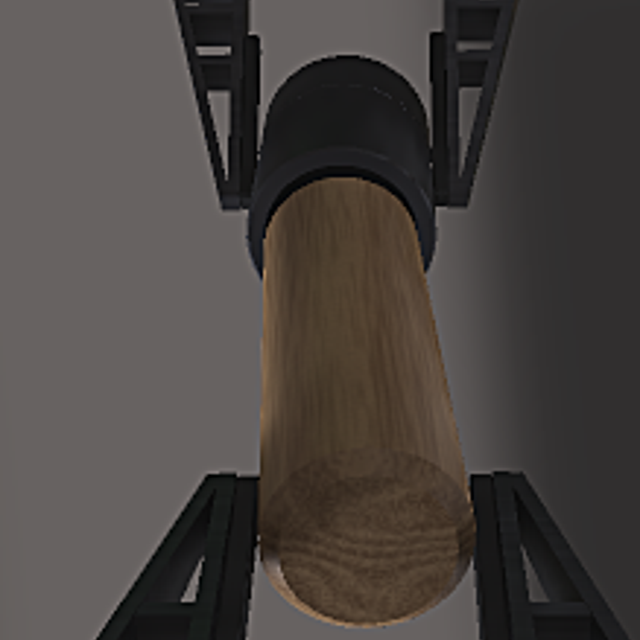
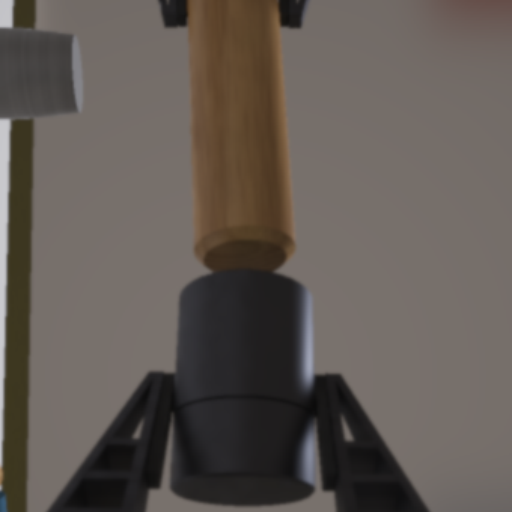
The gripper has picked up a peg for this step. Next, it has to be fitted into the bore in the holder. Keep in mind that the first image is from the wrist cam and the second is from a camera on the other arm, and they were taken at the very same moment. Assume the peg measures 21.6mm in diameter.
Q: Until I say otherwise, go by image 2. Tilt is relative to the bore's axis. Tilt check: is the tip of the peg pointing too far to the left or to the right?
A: right
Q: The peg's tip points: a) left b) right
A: b
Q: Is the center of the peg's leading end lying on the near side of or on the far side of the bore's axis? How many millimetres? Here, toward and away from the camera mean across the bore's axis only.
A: Near side, 2.7 mm
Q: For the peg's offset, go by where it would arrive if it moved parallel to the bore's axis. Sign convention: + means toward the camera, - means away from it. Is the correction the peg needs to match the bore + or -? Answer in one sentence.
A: The correction is -.
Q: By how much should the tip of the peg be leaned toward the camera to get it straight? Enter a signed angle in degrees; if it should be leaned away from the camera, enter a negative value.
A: 2.2°
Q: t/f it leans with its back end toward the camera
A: true
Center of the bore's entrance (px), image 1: [341, 237]
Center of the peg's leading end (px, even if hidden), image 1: [340, 244]
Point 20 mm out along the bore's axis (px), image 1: [337, 300]
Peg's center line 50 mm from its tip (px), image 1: [356, 418]
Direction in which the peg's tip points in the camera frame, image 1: [-0.02, -0.53, 0.85]
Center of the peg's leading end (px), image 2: [245, 259]
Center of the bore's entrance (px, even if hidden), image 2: [245, 300]
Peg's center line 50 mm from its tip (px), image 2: [235, 65]
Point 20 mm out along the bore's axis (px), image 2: [247, 218]
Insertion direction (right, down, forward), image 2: [-0.02, 0.93, -0.36]
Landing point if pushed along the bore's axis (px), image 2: [244, 294]
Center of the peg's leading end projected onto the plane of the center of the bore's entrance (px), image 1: [342, 220]
